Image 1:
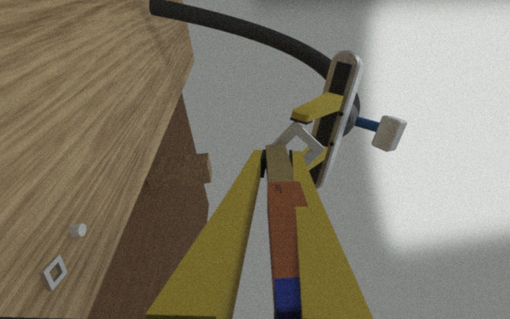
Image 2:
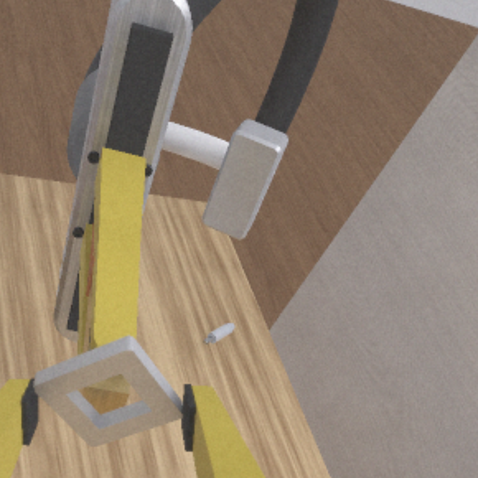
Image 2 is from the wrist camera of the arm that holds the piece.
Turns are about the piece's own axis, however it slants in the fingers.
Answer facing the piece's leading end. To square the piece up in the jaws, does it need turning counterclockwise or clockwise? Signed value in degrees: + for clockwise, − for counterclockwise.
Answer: -31.0

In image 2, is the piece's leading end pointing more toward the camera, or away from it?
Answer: Away
